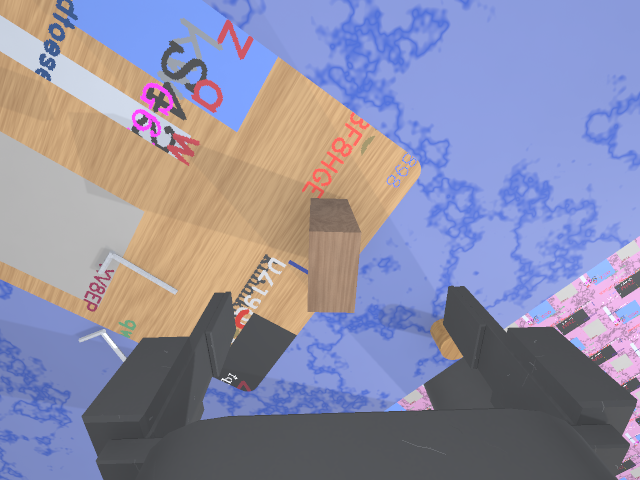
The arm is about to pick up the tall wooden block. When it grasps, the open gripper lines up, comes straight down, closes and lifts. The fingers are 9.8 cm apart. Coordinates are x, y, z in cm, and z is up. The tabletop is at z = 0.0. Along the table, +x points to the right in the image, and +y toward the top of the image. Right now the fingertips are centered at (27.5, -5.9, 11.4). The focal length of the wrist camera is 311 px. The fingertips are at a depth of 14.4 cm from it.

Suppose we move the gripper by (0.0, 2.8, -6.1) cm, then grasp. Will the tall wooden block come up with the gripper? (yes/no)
yes
